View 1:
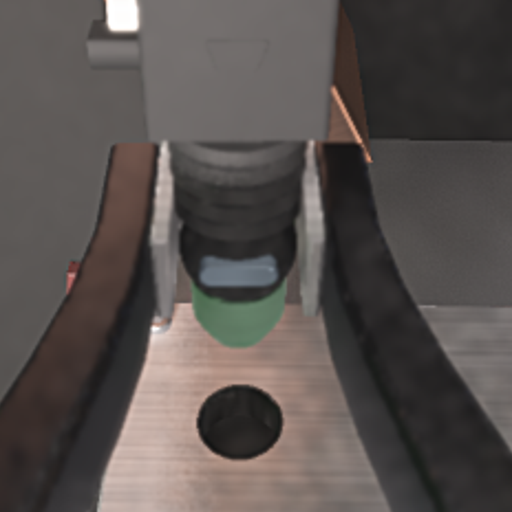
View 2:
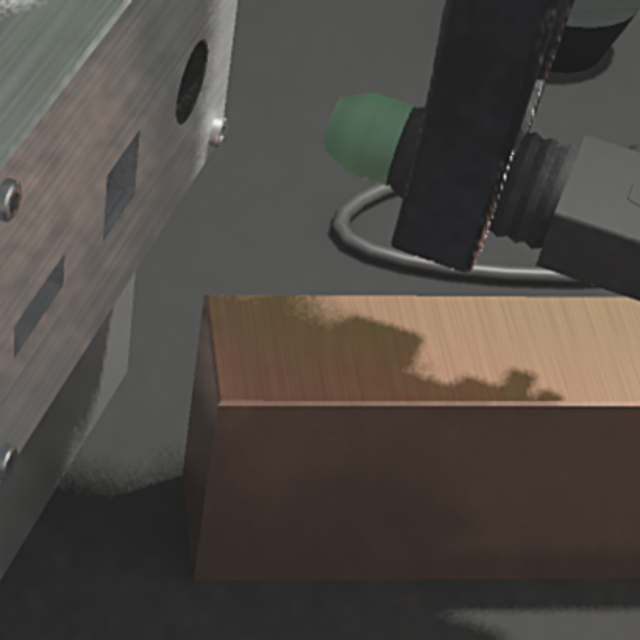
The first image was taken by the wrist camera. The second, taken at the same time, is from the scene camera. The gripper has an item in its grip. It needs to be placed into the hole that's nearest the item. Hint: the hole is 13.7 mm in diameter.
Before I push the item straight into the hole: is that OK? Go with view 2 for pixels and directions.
Yes. It's lined up and straight, so slide it straight in.
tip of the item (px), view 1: (238, 325)
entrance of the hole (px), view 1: (239, 420)
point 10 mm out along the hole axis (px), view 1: (239, 384)
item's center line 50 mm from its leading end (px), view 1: (237, 30)
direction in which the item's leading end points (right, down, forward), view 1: [-0.01, 0.81, 0.59]
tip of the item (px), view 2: (332, 123)
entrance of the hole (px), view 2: (192, 82)
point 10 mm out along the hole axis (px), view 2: (248, 99)
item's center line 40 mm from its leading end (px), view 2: (570, 202)
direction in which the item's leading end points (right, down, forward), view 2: [-0.92, -0.35, 0.18]
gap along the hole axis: 24.5 mm
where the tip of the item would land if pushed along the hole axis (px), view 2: (192, 82)
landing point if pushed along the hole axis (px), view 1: (239, 420)
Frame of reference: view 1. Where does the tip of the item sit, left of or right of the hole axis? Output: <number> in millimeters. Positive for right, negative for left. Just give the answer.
-0.1
